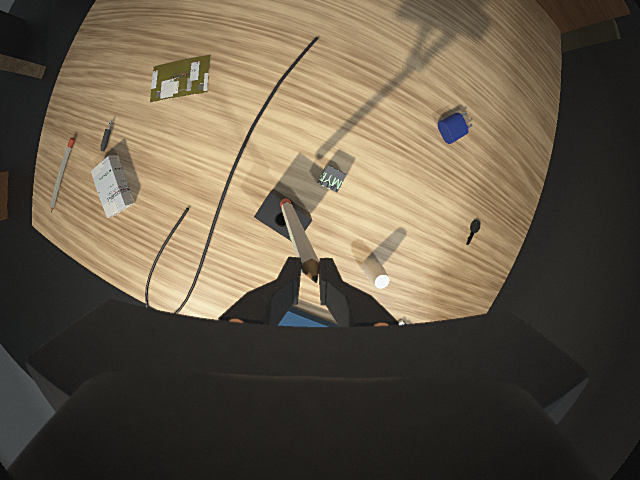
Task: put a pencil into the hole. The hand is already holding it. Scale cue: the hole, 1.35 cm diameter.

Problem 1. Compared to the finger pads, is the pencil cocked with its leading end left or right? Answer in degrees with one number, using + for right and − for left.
-12
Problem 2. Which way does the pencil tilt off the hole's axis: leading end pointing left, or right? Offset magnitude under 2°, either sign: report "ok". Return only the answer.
Left
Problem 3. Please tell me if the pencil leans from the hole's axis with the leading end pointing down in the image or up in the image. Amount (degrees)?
5° up
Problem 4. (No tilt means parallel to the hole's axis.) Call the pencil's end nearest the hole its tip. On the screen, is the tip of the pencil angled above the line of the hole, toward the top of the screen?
Yes
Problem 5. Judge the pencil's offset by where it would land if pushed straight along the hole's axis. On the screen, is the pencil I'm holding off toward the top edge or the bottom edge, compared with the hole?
top
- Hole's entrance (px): (282, 219)
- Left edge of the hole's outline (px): (275, 219)
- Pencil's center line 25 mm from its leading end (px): (288, 210)
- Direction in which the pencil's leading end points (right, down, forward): [-0.20, -0.32, 0.93]
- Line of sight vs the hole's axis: 13°
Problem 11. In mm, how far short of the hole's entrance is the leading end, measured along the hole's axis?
Unclear from nearly end-on: about 3 to 29 mm. A look from the side would help.
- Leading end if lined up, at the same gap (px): (281, 221)
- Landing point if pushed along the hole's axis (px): (285, 202)
